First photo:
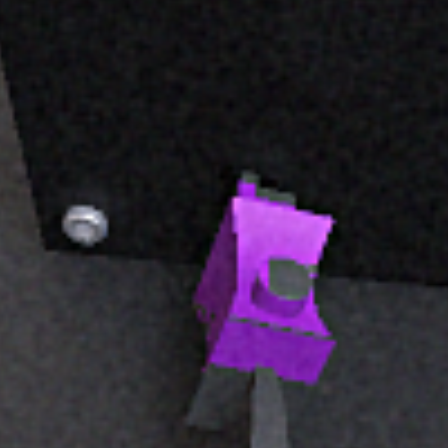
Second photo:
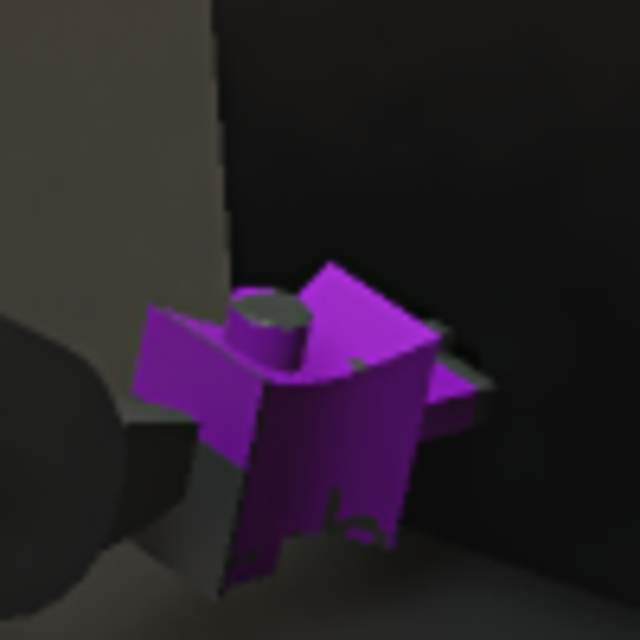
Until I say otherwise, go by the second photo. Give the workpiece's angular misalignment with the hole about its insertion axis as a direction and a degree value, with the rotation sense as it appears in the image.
clockwise 17.6 deg

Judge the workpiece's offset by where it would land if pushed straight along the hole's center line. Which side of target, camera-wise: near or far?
Near.

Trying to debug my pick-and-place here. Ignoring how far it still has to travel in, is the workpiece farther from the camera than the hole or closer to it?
Closer

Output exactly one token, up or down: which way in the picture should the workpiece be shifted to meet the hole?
up

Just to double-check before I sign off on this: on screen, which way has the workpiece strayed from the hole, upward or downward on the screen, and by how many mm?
Downward, 1.4 mm

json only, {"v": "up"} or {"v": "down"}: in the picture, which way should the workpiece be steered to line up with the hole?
{"v": "up"}

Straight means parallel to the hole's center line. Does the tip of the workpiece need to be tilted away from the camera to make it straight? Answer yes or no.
no
